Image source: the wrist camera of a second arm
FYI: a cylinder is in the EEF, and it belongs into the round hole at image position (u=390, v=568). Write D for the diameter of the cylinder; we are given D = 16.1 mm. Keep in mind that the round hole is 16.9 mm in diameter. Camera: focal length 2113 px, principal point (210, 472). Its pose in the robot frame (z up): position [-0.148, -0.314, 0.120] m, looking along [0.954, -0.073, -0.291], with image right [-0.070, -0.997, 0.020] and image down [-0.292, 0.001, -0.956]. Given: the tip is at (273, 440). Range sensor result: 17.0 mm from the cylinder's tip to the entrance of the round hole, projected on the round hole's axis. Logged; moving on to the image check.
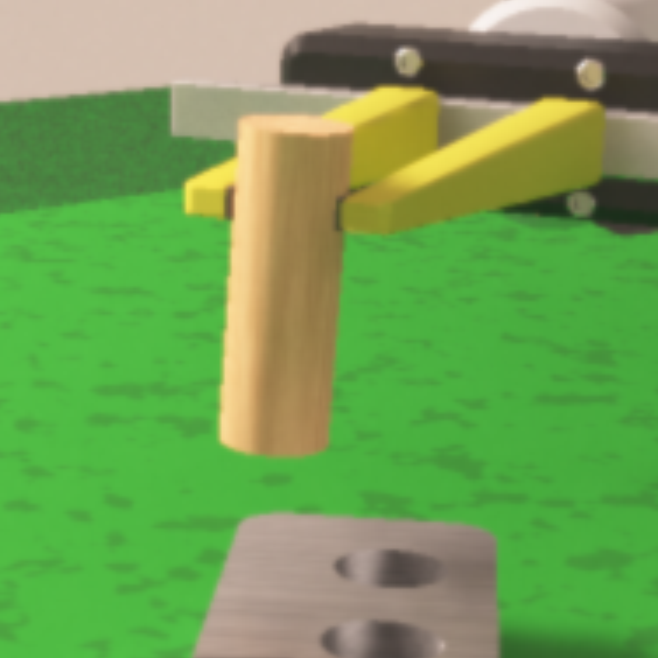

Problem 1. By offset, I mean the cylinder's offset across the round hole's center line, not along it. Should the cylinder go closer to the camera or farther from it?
Closer
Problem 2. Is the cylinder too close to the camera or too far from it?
Too far
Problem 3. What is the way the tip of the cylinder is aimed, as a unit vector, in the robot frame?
[0.03, 0.04, -1.00]
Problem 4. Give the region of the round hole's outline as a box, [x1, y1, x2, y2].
[333, 549, 448, 588]
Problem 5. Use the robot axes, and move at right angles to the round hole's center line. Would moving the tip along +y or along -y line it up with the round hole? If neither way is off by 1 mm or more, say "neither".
-y
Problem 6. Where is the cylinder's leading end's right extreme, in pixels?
(328, 444)
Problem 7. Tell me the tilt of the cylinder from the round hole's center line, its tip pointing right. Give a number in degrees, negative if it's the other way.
-2
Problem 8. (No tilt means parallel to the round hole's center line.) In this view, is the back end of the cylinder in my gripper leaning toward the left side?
No
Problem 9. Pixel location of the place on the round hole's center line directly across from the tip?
(396, 457)
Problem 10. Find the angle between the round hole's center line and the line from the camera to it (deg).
71
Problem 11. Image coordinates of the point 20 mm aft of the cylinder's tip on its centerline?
(283, 308)
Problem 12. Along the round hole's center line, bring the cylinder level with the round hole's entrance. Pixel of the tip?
(270, 548)
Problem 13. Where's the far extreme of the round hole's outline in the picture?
(390, 549)
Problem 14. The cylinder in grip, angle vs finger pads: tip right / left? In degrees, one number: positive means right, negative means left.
-3
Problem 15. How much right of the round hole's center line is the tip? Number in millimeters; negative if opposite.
-18.0
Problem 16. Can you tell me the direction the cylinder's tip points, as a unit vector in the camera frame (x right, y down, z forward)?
[-0.06, 0.95, 0.31]
